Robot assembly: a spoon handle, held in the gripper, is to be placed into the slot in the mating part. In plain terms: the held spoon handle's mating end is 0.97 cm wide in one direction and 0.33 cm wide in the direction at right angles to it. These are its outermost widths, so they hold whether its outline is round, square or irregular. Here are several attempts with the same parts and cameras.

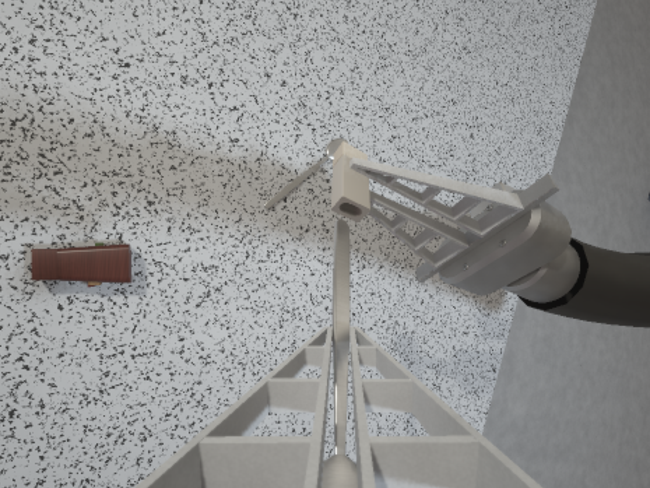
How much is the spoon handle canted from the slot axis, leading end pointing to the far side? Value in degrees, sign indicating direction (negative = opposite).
0
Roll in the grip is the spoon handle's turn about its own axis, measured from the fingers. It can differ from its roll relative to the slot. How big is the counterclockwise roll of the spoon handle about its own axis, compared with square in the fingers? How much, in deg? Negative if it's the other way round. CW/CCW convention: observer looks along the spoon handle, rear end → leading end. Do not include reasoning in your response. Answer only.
-31
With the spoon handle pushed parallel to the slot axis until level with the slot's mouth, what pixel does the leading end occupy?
(342, 219)

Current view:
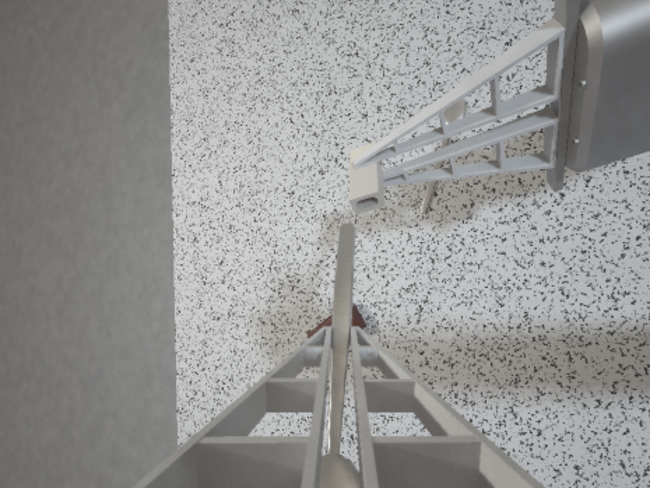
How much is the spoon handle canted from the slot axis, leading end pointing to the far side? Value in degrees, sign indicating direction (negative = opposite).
1
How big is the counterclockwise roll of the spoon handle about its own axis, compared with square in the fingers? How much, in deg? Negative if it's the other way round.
6
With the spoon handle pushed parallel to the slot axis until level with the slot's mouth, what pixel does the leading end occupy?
(348, 206)

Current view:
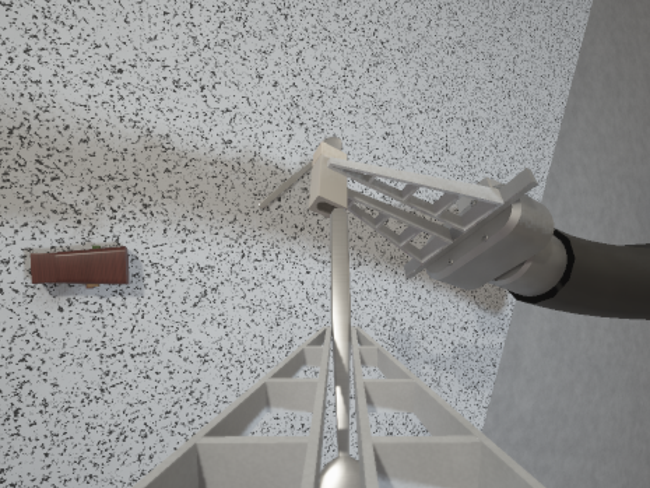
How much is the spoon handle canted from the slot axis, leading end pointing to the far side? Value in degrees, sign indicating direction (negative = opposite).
-8
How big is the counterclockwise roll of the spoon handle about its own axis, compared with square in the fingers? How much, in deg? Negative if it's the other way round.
0
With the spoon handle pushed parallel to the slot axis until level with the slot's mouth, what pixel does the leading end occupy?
(339, 202)

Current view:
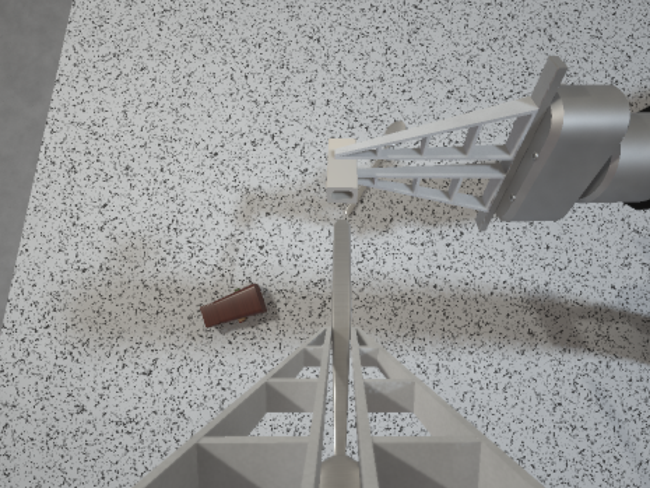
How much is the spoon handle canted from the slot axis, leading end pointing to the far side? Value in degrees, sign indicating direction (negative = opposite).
0
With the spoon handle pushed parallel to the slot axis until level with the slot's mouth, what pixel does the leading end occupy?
(342, 193)

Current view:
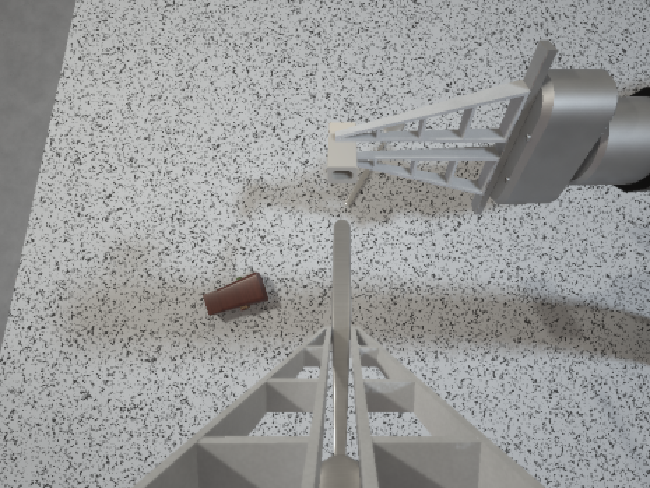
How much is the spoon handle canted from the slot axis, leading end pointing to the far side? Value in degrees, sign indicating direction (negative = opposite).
0
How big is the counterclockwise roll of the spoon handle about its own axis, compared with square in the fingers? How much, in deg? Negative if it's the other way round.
0
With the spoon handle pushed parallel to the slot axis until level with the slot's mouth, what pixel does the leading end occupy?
(342, 175)

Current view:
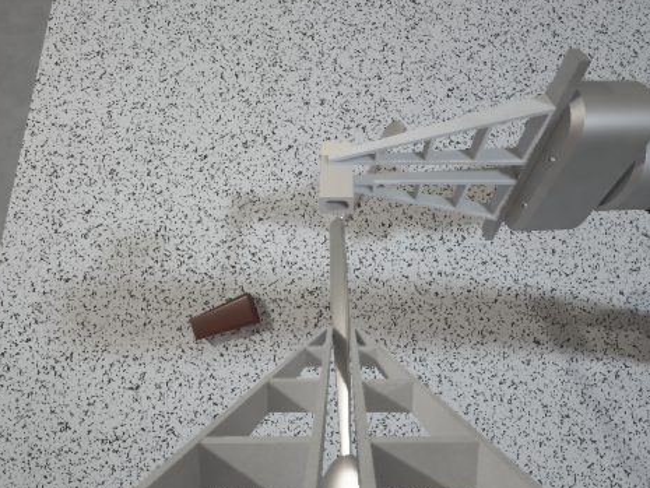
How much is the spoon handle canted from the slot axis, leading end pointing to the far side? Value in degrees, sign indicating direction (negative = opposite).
0
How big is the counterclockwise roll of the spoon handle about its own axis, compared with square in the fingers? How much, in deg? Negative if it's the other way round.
28
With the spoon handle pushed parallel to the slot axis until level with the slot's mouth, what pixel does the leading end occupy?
(336, 218)
